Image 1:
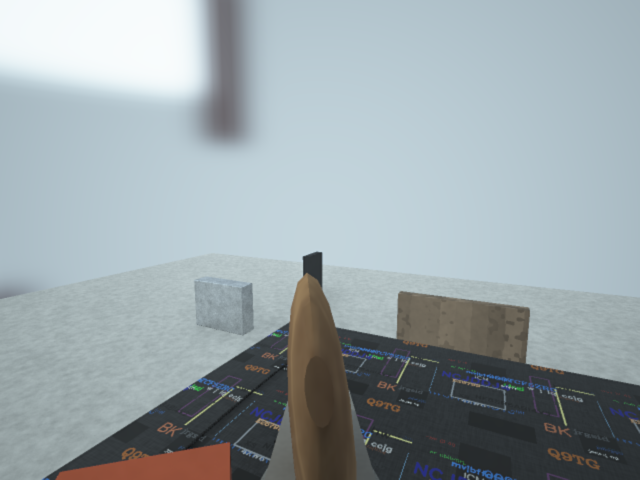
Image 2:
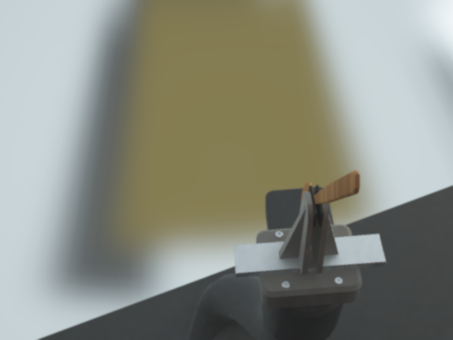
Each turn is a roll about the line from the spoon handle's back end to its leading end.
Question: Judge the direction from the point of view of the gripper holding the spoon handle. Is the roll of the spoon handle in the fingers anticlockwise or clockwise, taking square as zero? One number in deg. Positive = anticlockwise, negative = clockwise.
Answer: +6.1
